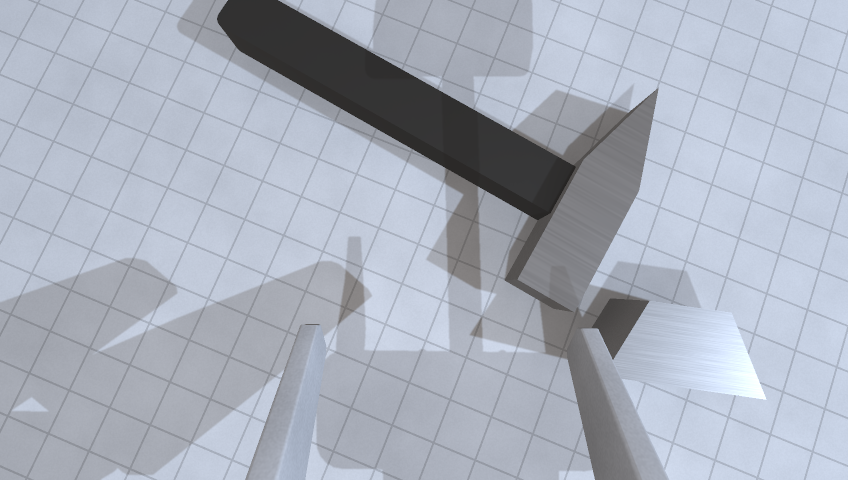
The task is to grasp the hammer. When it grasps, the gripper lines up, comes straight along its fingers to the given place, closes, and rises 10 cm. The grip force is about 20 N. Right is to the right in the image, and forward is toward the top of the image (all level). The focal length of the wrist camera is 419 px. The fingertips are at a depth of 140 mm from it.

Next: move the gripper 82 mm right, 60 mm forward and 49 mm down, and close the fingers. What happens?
A finger hits the hammer on the way in.

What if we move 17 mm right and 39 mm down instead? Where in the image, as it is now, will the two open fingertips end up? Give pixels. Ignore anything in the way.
(384, 324) and (578, 327)
